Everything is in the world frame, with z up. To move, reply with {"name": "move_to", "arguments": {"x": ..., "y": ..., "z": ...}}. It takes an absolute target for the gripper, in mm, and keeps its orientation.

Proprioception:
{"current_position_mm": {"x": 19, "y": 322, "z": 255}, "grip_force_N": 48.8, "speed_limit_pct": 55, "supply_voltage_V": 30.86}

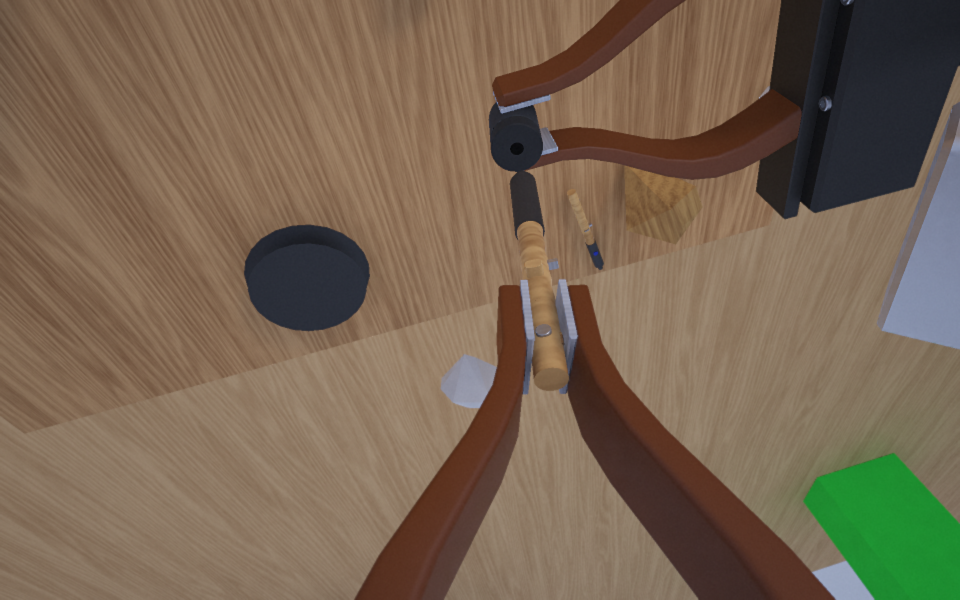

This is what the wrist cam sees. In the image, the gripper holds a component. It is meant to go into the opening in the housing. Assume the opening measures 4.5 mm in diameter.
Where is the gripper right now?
{"x": 19, "y": 322, "z": 255}
